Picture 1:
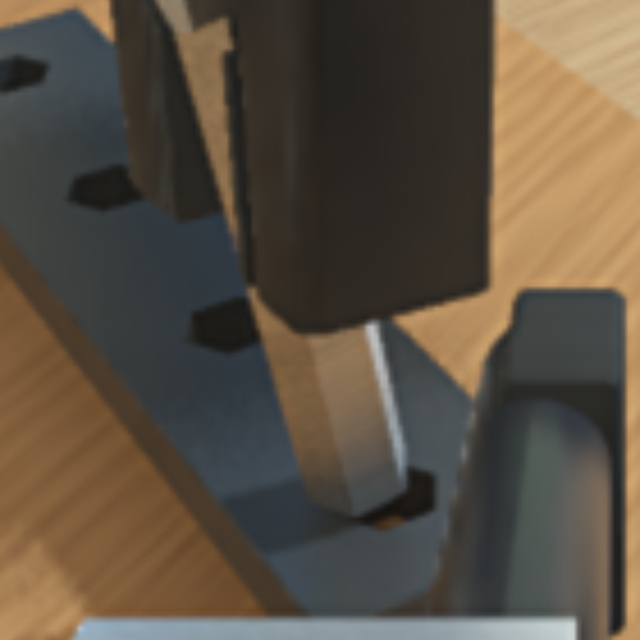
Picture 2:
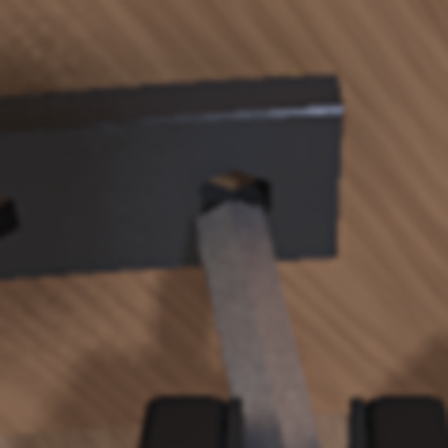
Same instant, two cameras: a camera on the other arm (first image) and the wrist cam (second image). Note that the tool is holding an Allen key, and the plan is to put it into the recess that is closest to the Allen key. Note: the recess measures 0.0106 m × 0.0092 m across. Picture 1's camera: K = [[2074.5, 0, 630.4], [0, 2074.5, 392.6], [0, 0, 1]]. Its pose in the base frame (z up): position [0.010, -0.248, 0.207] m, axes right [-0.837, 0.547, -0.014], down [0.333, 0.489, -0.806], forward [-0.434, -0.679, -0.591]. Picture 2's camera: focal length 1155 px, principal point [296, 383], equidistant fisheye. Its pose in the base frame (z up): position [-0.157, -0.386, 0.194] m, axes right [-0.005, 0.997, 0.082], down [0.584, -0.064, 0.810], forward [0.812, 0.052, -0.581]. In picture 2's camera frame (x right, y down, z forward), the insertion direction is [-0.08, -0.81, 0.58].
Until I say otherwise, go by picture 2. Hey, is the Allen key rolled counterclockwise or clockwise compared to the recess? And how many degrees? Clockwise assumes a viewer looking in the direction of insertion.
0°
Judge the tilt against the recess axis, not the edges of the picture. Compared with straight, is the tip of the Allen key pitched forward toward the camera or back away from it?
The tip is pitched forward toward the camera.
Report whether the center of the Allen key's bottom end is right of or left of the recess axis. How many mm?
1.1 mm left
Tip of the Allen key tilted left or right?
Left
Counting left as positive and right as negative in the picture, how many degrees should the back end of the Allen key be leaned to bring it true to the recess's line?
7°
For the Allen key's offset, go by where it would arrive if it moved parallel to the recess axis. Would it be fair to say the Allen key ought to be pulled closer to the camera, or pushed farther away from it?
pulled
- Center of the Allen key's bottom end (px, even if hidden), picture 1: [358, 479]
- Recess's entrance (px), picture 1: [385, 494]
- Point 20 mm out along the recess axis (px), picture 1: [365, 313]
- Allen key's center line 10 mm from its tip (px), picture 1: [339, 405]
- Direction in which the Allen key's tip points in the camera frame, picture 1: [0.07, 0.68, 0.73]
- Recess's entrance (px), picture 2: [236, 198]
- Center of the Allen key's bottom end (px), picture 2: [228, 220]
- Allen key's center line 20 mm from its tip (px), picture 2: [258, 353]
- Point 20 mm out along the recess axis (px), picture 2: [244, 317]
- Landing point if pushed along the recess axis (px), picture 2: [228, 210]
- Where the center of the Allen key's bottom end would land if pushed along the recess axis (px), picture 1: [360, 496]
